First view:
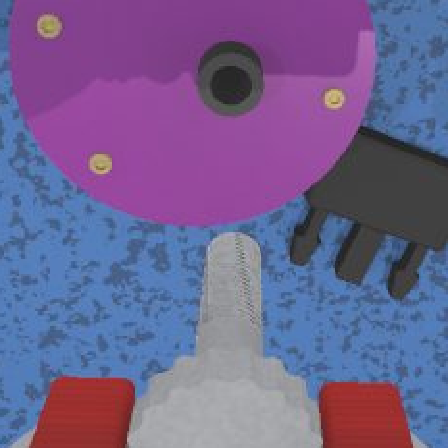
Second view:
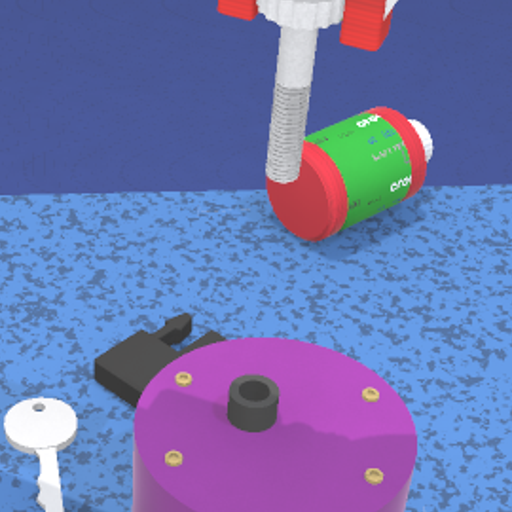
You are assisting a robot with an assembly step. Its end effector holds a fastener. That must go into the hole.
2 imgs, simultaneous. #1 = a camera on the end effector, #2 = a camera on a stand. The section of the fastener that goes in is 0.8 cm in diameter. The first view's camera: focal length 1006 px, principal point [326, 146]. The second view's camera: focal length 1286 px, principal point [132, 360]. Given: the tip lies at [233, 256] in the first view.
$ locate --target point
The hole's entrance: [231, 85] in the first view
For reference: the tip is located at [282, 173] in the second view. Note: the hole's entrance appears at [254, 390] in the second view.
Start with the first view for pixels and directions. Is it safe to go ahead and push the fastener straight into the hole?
Not yet. Swing the fastener's tail end 4.2° away from the camera, pivoting on its tip. Move the fastener 0.7 mm right and 3.7 mm towards the camera. Then guide it straight in.

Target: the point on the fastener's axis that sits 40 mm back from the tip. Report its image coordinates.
[226, 414]

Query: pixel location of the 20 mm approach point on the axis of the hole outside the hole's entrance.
[232, 120]

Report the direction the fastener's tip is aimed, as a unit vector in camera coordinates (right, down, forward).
[-0.07, -0.30, 0.95]

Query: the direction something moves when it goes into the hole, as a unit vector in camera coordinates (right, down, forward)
[-0.10, -0.37, 0.92]

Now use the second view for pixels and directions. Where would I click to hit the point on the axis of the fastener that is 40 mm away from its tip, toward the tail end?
[300, 19]

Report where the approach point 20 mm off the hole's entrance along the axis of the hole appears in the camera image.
[260, 332]

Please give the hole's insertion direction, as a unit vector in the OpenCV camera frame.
[-0.01, 0.76, 0.65]

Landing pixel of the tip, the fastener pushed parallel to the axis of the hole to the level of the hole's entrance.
[260, 382]

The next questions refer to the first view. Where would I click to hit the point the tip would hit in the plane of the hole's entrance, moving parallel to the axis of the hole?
[228, 103]

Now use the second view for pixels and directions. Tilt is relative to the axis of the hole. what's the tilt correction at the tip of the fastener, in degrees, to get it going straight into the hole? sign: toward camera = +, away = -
+4.4°

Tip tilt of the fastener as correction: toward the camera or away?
As correction, the tip should be tilted 4.4° toward the camera.

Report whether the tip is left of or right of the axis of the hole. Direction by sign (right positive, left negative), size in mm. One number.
1.5
